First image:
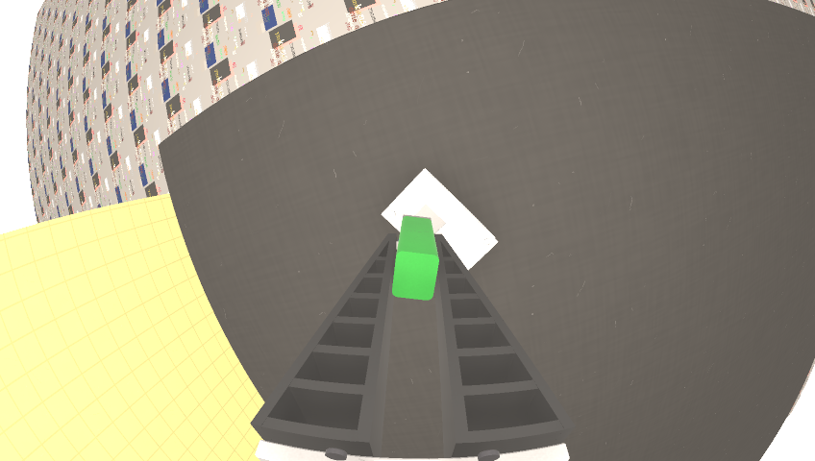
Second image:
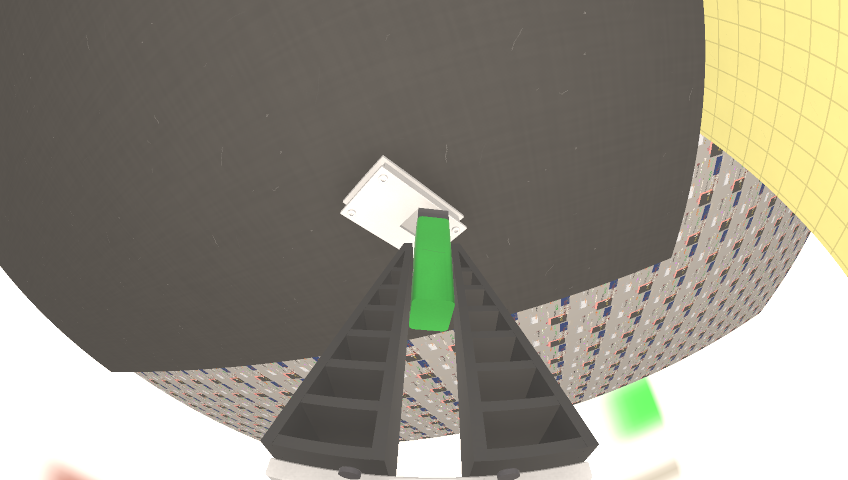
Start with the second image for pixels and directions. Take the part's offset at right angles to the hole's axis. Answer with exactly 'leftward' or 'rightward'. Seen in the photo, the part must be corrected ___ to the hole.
leftward
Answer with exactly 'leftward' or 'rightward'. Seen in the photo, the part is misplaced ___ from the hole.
rightward
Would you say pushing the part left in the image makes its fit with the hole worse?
No
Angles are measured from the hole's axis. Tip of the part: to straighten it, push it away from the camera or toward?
Toward
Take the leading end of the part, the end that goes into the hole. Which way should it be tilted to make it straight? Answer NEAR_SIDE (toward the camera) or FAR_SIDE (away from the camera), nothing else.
NEAR_SIDE
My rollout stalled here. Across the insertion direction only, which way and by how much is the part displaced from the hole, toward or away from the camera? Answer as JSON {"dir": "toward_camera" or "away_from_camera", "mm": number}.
{"dir": "toward_camera", "mm": 3}
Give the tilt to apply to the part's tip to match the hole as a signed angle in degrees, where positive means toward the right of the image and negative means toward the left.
-5°
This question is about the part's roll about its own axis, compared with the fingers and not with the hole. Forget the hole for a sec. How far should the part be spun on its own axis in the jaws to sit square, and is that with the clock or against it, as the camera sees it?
7 degrees against the clock
